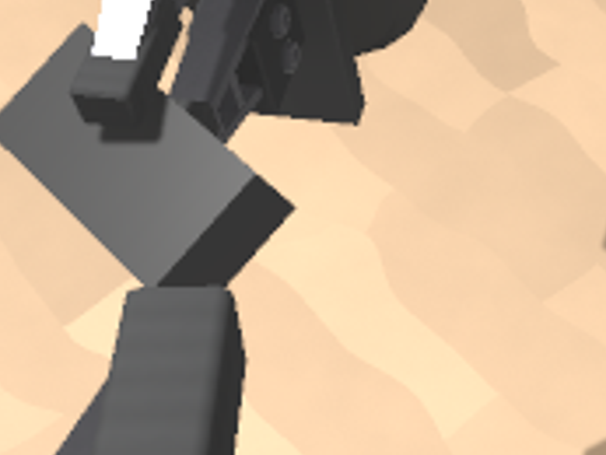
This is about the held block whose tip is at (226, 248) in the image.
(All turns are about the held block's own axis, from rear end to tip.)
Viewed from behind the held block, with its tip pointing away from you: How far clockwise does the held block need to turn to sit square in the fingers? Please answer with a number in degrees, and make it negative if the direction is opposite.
-19
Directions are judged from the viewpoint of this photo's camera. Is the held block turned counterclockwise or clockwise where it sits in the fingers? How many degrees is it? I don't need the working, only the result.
19 degrees counterclockwise
